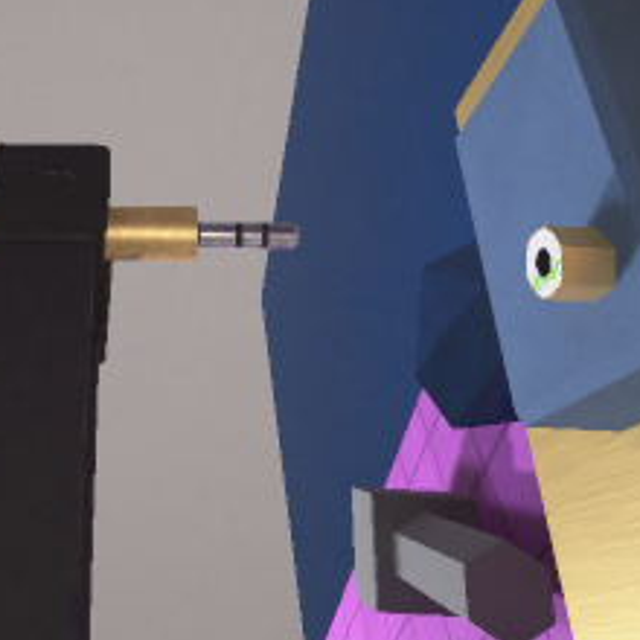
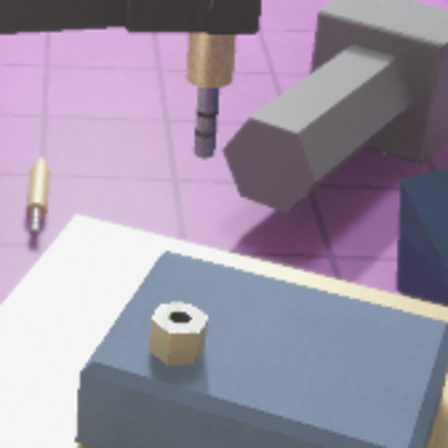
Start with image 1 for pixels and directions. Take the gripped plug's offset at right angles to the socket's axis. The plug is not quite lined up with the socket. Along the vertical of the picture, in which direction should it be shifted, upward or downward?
Downward
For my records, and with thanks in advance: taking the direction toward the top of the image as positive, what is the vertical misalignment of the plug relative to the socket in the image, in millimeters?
+2 mm
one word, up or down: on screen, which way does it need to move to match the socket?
down
